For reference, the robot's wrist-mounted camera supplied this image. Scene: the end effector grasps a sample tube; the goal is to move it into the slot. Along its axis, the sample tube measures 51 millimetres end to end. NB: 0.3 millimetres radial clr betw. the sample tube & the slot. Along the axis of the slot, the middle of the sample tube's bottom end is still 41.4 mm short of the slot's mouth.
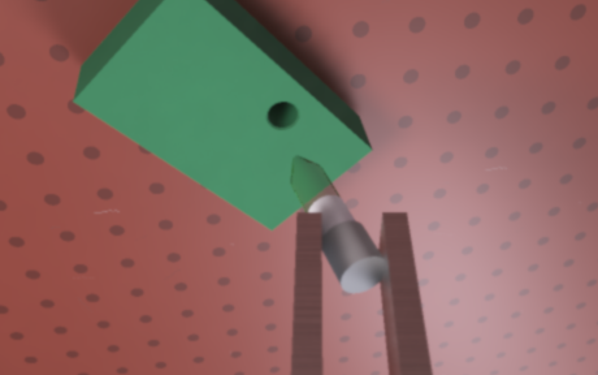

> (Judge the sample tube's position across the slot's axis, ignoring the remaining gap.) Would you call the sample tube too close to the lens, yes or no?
Yes

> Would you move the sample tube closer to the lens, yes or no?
No

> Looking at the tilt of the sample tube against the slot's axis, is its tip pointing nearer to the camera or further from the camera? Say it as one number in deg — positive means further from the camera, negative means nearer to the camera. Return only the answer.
-2

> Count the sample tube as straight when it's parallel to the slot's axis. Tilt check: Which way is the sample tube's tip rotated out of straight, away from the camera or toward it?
The tip is rotated 2° toward the camera.

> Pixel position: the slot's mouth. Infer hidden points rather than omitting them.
(282, 115)

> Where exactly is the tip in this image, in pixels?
(296, 159)

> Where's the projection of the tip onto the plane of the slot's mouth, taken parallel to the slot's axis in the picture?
(280, 89)
